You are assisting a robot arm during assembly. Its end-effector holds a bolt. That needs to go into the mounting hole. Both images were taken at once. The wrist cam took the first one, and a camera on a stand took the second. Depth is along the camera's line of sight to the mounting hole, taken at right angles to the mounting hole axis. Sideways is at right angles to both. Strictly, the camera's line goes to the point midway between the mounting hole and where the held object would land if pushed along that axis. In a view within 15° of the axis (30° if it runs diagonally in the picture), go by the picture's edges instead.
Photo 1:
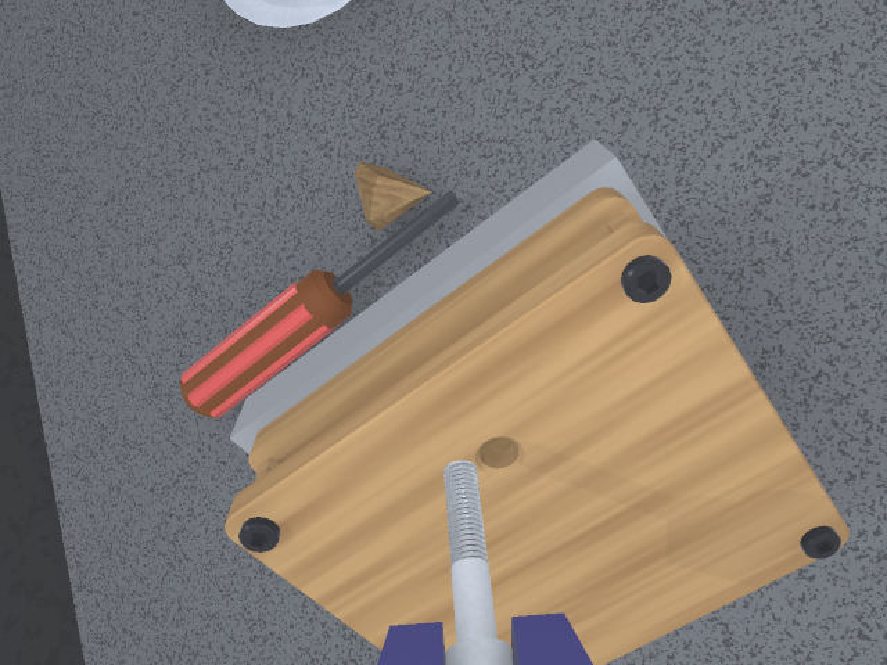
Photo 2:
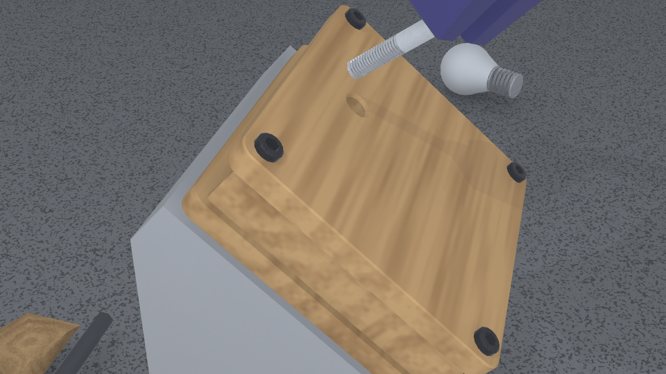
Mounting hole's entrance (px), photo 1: (499,456)
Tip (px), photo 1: (460,469)
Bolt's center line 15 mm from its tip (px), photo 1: (469,564)
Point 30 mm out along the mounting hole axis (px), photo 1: (529,615)
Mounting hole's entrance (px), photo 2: (358,105)
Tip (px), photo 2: (353,70)
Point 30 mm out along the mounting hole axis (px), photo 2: (441,28)
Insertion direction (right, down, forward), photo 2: [-0.63, 0.54, 0.56]
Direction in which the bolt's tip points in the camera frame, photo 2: [-0.72, 0.33, 0.61]
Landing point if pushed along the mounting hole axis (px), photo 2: (333,89)
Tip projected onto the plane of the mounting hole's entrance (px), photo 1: (457,437)
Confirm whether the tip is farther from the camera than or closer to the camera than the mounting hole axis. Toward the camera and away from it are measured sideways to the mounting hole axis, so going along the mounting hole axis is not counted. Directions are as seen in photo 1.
Closer
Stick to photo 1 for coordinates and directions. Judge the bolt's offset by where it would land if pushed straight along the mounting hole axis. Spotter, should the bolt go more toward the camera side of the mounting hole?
No
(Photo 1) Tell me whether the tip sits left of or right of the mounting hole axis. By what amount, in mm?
6.3 mm left
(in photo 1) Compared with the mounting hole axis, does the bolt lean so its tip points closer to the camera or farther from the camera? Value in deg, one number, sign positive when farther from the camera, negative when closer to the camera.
-14
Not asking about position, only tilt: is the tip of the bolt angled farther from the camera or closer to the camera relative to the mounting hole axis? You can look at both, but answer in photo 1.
Closer
